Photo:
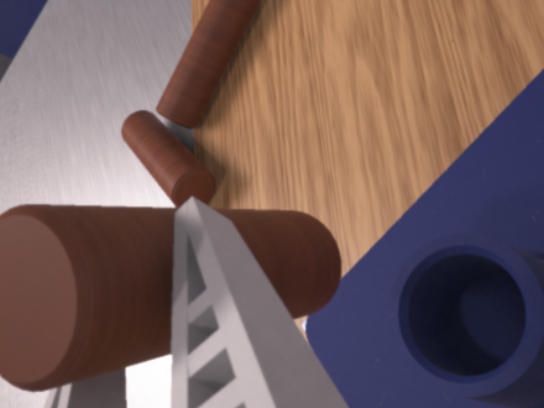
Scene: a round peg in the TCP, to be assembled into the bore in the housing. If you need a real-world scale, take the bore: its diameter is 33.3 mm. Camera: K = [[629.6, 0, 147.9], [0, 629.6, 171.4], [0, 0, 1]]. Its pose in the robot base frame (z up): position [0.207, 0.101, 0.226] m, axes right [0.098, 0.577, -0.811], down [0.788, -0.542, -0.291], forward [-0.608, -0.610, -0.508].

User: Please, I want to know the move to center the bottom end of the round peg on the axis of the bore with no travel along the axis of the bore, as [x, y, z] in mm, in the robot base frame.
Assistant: [14.0, 17.7, 0.0]
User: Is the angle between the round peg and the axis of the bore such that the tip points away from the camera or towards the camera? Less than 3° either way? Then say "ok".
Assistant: away
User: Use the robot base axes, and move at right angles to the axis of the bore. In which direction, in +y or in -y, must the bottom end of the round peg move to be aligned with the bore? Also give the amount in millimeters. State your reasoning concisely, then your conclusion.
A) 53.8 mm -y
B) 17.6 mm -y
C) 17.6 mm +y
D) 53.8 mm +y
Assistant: Move down in the image ≈ -0.8 mm, along [0.76, -0.65, 0.00]
Move away from the camera ≈ -22.5 mm, along [-0.65, -0.76, 0.00]
y: -0.8 × -0.65 + -22.5 × -0.76 = 17.6 mm
Final answer: C
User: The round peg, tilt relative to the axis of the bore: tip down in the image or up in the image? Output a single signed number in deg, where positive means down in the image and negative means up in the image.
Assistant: -10
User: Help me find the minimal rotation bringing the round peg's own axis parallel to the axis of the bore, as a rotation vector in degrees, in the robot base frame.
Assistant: [9, -22, 0]
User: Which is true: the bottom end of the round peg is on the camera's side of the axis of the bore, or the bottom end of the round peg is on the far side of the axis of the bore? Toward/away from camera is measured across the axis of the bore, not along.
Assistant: far side
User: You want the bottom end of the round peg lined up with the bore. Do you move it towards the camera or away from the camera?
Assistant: towards
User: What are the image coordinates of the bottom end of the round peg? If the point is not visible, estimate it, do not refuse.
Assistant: x=293, y=262
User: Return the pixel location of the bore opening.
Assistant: x=458, y=311
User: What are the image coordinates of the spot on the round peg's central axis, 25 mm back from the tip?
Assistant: x=247, y=268
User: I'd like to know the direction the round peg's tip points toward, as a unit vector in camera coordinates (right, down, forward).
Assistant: [0.62, 0.06, 0.78]
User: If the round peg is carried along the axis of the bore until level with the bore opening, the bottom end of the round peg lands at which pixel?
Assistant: x=389, y=293
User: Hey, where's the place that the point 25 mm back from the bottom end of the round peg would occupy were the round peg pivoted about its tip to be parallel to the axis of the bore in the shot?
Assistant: x=223, y=241
